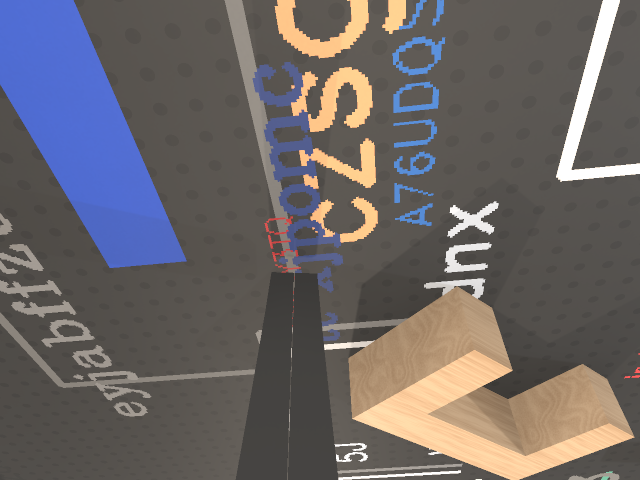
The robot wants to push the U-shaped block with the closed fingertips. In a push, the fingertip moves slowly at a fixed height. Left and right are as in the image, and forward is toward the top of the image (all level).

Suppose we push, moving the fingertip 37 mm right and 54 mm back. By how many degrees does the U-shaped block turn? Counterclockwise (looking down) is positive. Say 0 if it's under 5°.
14

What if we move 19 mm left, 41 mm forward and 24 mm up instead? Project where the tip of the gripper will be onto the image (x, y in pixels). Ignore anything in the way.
[191, 245]
